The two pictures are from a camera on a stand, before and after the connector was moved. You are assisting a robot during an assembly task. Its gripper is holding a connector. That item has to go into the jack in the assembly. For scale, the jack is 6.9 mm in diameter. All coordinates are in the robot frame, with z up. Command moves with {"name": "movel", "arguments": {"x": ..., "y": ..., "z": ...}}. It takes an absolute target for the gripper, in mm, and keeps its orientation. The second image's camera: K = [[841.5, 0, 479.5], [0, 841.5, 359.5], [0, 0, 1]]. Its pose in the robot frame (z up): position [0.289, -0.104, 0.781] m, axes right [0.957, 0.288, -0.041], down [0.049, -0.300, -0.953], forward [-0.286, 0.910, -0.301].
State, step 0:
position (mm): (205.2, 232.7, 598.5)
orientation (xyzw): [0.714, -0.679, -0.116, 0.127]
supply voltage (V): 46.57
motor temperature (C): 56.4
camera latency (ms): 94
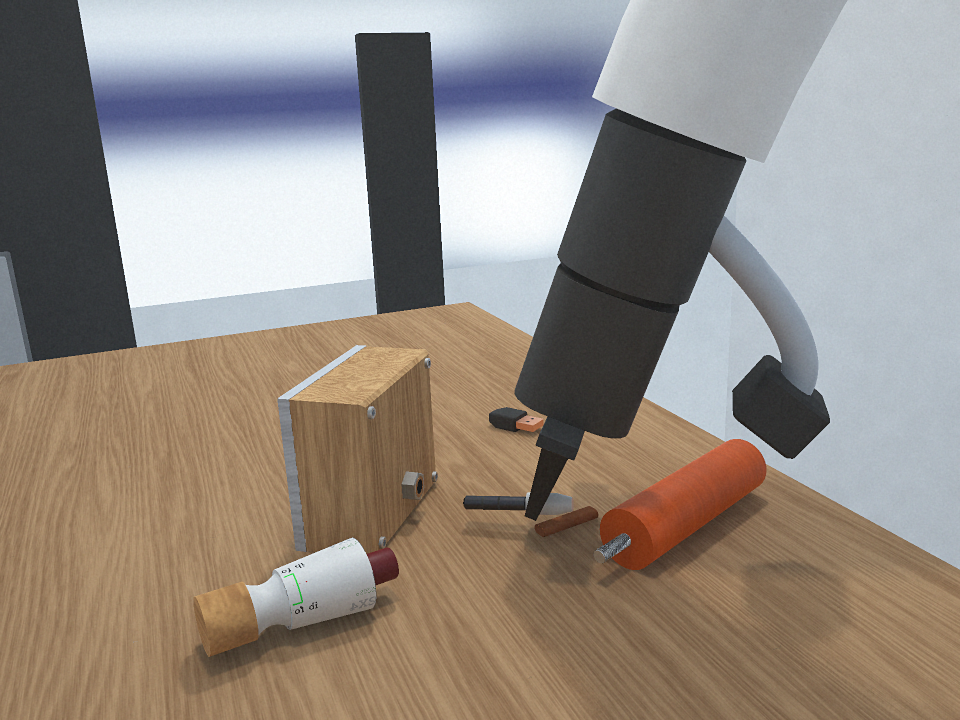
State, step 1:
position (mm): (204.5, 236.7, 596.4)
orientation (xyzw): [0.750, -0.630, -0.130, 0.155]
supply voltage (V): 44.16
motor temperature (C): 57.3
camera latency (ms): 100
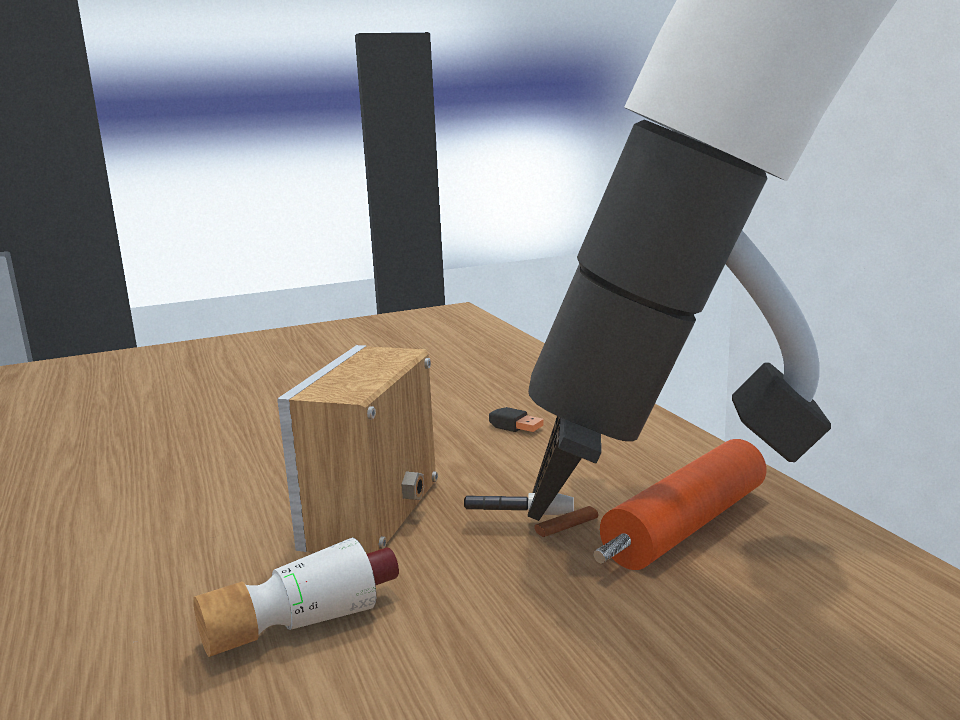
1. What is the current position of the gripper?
(204.5, 236.7, 596.4)
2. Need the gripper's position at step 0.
(205.2, 232.7, 598.5)
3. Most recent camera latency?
100 ms
